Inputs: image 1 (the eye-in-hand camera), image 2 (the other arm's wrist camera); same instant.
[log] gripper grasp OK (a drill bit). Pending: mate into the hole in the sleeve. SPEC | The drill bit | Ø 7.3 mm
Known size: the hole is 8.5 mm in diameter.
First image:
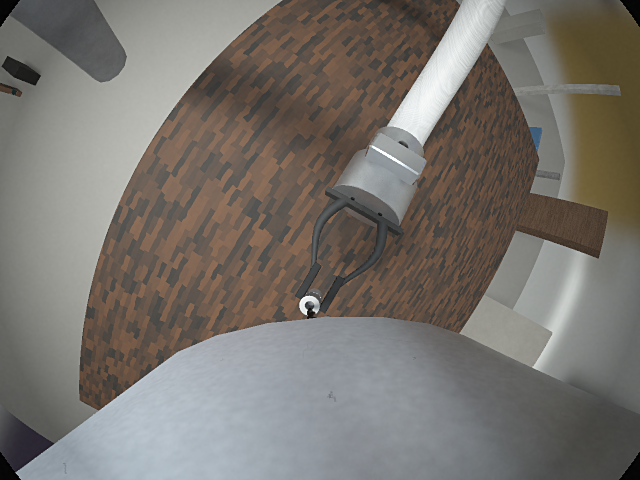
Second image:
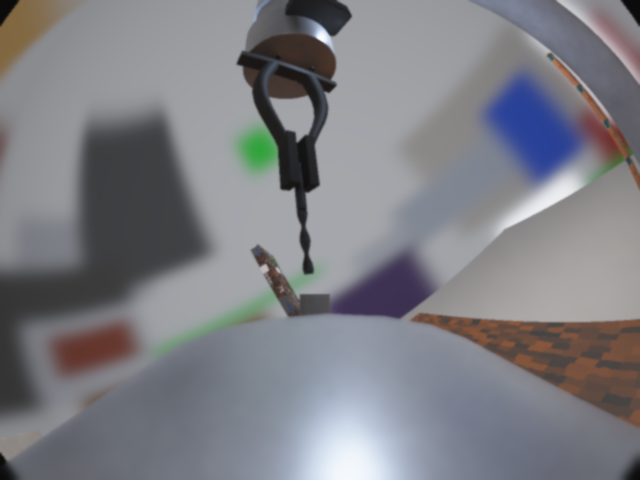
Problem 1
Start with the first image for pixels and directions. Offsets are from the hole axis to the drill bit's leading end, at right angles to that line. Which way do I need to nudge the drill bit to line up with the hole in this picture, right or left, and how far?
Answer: Left, 3 mm
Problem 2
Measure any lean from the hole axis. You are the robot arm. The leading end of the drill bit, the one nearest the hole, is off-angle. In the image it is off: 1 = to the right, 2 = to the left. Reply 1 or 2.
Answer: 2
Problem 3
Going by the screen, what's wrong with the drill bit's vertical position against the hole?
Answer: It's low
